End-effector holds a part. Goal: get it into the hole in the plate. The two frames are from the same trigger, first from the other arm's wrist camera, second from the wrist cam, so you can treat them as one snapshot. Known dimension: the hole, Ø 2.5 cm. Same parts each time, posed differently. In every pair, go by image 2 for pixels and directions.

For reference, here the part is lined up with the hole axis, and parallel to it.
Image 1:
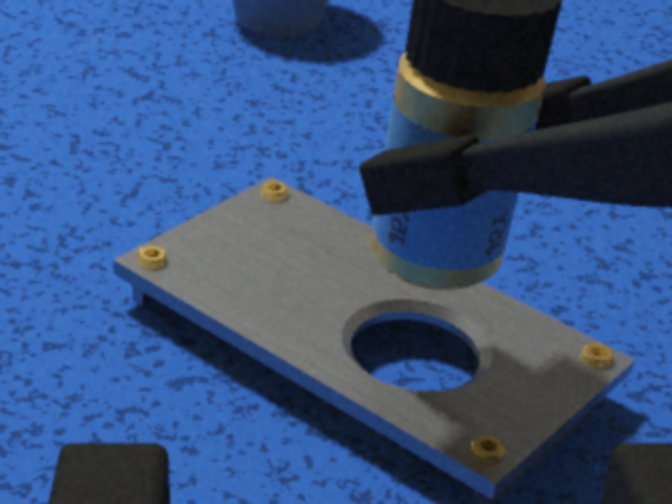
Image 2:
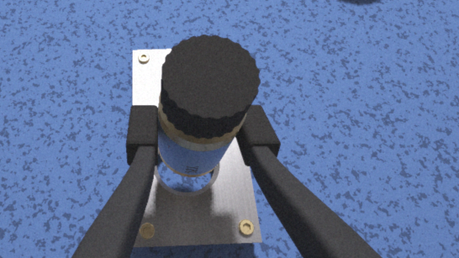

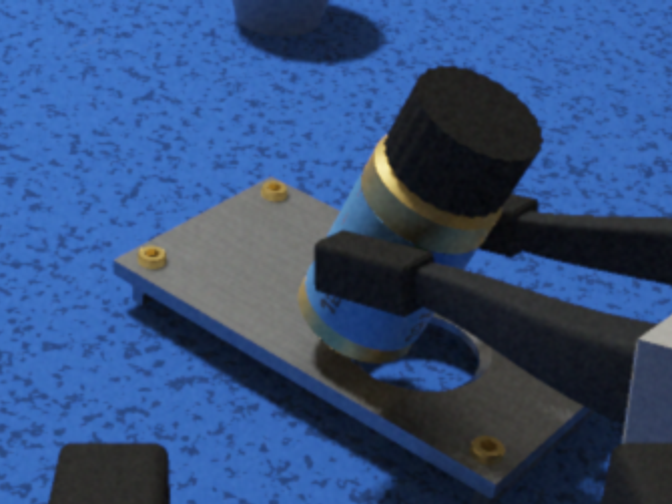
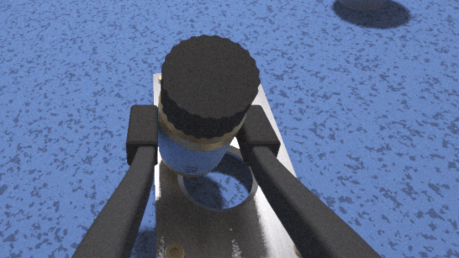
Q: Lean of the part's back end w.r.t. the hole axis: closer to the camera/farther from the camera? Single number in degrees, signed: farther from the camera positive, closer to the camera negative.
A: -17
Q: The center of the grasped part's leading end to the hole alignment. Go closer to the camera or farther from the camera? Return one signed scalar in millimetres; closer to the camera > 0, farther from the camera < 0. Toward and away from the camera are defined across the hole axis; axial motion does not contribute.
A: 8.0

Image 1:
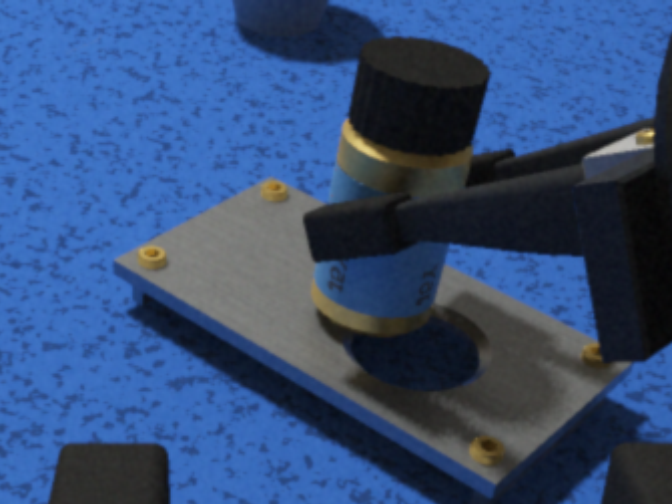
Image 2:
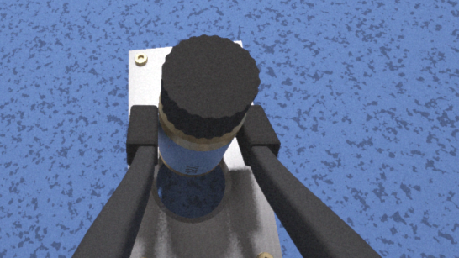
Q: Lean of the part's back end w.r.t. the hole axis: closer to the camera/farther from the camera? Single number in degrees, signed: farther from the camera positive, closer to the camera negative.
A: 0
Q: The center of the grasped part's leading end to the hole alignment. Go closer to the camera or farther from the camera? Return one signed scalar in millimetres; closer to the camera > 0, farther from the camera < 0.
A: 12.3

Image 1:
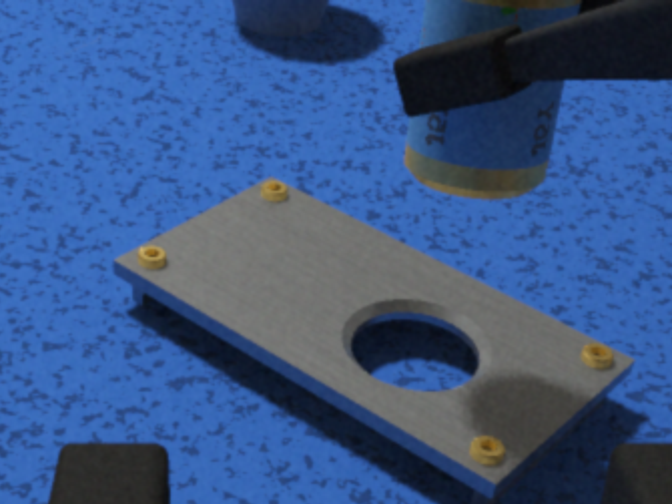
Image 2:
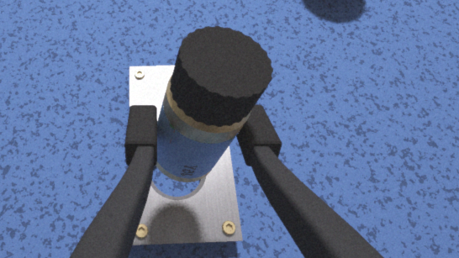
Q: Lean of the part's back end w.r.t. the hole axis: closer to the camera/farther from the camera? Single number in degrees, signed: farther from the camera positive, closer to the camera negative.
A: 10
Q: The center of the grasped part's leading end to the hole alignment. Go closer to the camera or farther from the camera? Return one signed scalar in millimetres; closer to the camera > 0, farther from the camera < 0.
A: -4.1

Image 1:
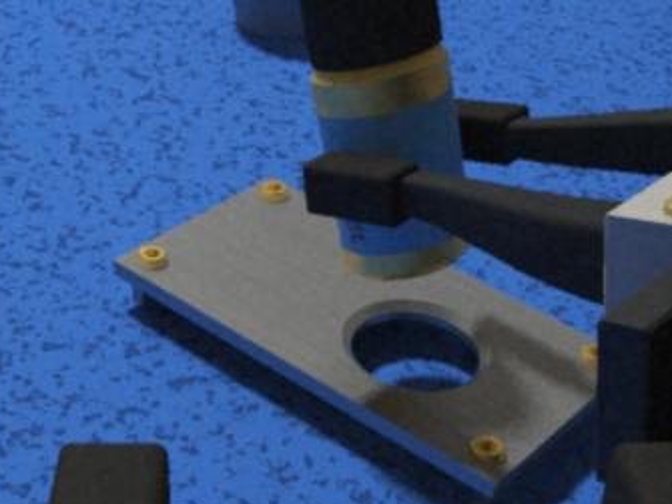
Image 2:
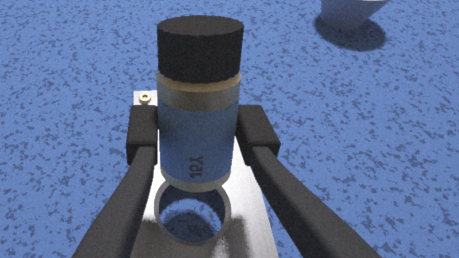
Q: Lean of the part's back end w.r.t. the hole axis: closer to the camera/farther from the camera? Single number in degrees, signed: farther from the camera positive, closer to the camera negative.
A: 21
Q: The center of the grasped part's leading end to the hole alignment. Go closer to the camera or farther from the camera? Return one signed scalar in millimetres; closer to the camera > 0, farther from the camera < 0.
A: 5.0

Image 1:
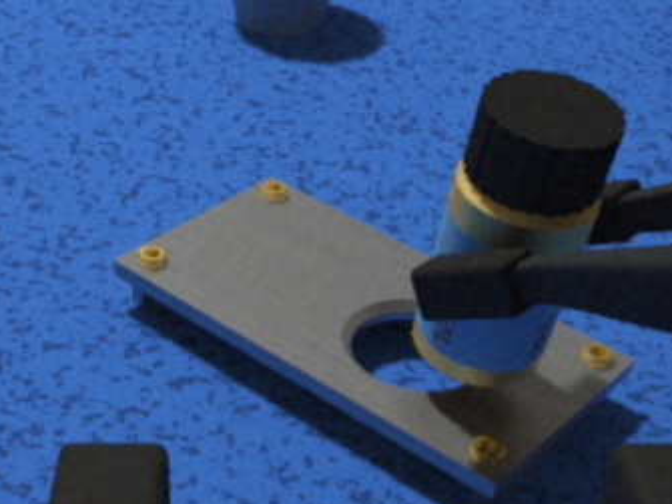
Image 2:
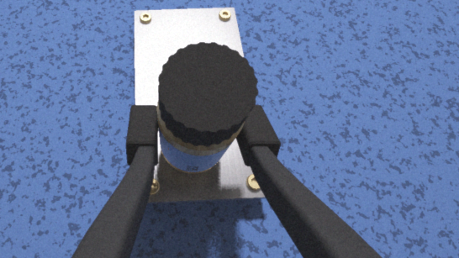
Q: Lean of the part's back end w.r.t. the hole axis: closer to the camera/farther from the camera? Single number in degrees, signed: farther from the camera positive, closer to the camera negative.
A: -5
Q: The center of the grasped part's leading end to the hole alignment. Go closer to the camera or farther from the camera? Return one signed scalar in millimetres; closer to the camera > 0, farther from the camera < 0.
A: -12.5
